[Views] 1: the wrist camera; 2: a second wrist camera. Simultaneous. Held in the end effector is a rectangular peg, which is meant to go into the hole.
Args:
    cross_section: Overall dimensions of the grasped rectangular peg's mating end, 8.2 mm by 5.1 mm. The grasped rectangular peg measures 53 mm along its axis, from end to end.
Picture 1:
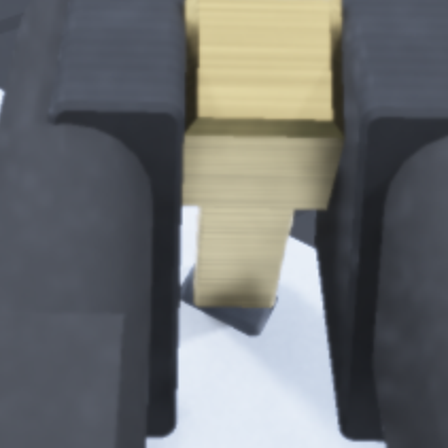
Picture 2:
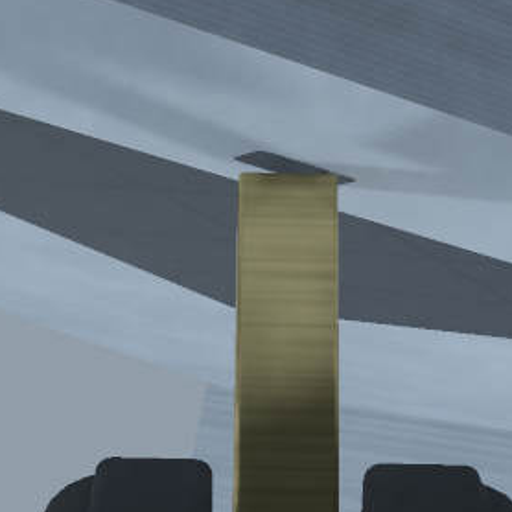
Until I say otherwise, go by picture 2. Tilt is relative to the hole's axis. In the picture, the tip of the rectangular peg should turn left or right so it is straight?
right

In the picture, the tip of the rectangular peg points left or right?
left

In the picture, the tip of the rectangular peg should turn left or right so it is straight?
right

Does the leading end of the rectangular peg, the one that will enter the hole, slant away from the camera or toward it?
away

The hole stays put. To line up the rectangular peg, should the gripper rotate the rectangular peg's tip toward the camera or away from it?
Rotate the tip 15° toward the camera.

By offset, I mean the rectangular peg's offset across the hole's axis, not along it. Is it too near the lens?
No

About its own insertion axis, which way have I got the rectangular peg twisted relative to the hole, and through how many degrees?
Counterclockwise, through 26 degrees.

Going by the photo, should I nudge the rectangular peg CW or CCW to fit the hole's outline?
Nudge it 26° CW.

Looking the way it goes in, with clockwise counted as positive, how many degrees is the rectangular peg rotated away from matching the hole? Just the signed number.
-26
